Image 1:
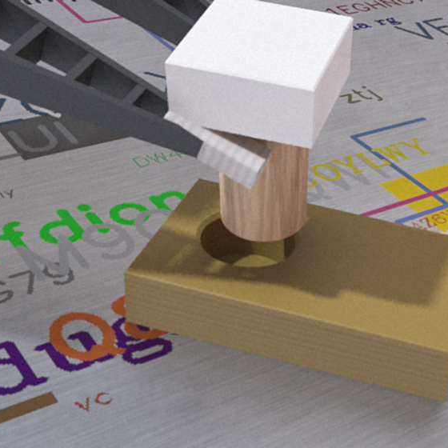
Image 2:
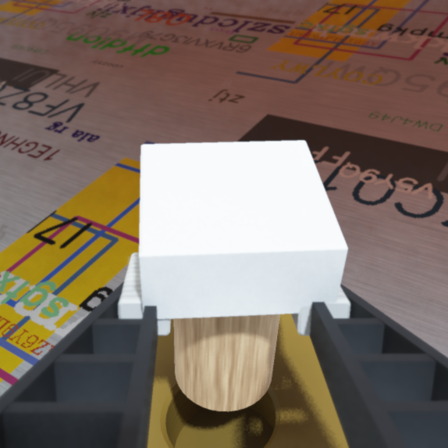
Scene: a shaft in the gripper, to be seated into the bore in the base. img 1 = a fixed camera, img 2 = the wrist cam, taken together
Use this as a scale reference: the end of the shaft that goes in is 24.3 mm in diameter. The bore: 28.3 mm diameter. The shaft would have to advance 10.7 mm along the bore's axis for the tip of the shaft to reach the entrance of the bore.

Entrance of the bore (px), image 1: [248, 236]
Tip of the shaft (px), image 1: [263, 213]
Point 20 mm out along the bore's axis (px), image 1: [251, 177]
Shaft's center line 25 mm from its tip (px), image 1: [263, 140]
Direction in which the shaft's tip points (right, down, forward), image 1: [-0.05, 0.72, 0.69]
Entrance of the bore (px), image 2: [219, 413]
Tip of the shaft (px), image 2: [223, 369]
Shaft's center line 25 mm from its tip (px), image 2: [227, 298]
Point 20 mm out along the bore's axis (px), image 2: [211, 362]
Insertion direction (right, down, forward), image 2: [0.12, 0.79, 0.60]
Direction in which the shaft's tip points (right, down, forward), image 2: [-0.01, 0.79, 0.61]
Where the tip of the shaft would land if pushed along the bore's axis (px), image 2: [227, 395]
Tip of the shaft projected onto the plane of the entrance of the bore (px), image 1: [261, 244]
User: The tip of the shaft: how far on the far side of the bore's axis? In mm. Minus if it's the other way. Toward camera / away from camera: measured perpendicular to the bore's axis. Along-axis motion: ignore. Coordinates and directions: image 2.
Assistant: 4.9
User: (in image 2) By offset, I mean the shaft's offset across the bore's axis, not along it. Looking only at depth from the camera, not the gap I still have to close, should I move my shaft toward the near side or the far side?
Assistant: Toward the near side.
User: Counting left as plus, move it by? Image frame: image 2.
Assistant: 2.7 mm
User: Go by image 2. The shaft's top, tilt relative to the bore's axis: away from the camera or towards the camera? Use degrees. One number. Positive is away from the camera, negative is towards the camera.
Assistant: -1
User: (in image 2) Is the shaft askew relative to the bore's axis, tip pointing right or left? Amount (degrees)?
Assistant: 8° left
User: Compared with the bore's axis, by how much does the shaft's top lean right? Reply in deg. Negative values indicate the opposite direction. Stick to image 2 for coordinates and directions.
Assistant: 8
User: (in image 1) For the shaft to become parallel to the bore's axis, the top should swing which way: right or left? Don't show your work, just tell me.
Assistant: Right
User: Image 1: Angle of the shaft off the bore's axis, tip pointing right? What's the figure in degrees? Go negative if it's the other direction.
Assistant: 3
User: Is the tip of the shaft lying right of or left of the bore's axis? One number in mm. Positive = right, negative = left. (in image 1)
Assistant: 4.0
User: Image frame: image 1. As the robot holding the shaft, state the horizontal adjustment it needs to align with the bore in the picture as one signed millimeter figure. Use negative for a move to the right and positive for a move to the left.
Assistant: +4.0 mm
